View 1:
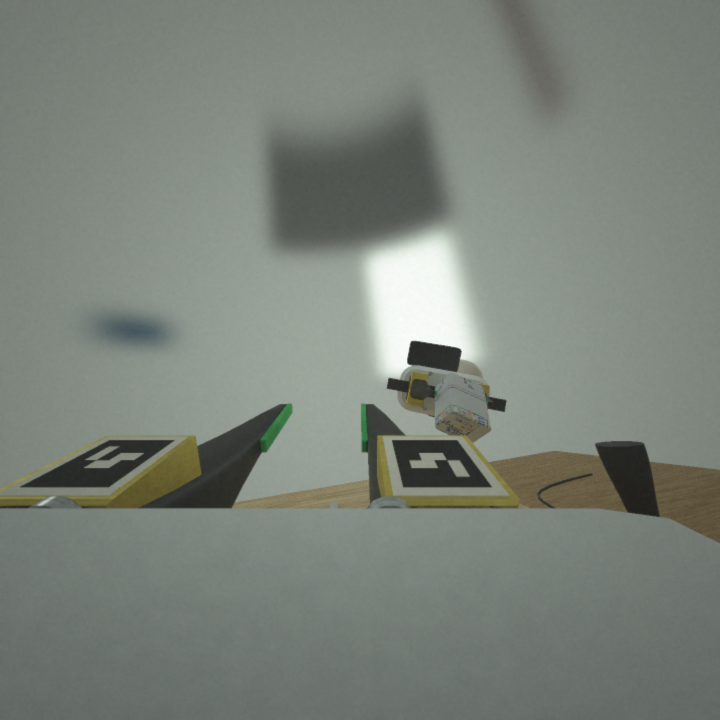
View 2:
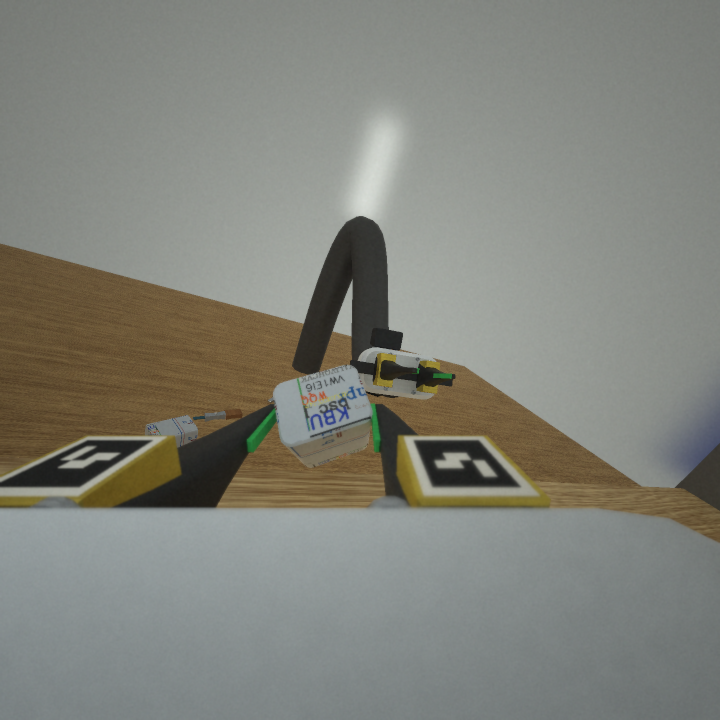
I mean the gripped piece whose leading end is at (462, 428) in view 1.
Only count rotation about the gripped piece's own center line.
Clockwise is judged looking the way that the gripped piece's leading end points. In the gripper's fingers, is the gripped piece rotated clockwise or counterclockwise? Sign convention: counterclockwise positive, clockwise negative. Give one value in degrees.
19

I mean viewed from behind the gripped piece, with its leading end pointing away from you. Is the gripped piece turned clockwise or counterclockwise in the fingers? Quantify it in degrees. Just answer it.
19 deg counterclockwise
